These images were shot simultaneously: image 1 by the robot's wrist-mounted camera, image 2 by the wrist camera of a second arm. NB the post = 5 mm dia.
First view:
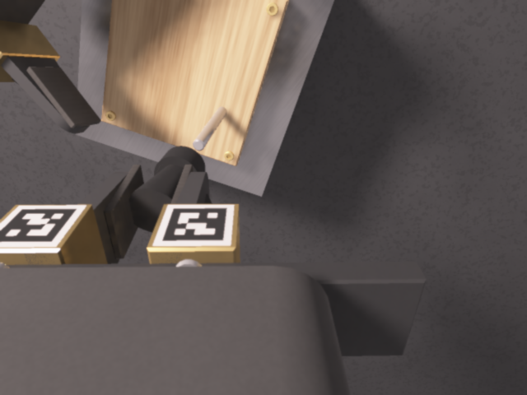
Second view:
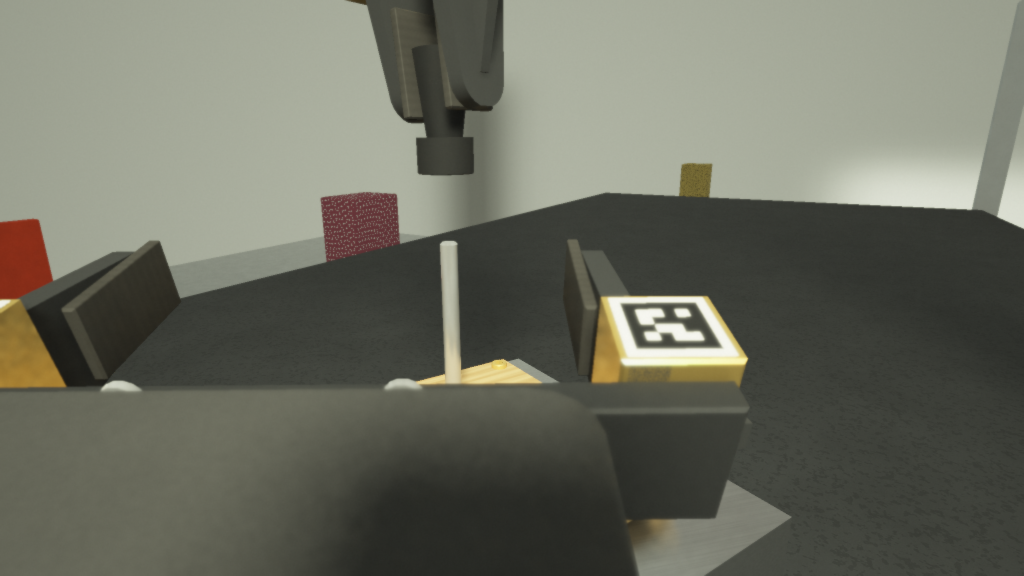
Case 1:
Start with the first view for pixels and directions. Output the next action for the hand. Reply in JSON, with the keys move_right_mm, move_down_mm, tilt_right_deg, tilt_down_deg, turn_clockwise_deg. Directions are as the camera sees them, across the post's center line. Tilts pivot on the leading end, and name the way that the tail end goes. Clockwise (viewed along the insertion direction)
{"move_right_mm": -0.1, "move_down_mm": 0.0, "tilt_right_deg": 0, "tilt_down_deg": 0, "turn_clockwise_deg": 0}

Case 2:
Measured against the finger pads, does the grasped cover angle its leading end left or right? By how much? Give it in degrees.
8 degrees right
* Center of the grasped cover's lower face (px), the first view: [184, 165]
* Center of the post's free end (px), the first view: [198, 145]
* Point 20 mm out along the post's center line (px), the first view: [183, 166]
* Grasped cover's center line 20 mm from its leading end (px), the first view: [166, 192]
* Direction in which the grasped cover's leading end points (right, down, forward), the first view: [0.11, -0.49, 0.86]
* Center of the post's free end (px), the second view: [448, 242]
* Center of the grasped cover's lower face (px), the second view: [446, 173]
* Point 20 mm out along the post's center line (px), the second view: [446, 170]
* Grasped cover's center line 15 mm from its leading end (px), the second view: [444, 117]
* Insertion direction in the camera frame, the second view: [0.00, 0.96, 0.27]
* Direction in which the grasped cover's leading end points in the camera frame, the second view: [0.00, 0.96, 0.27]
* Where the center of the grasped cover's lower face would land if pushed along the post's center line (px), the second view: [448, 242]
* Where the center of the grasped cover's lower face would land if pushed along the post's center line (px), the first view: [198, 145]

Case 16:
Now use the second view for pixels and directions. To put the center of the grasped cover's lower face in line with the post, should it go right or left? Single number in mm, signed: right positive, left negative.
0

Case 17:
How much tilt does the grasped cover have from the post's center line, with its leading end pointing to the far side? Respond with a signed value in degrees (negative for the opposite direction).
0
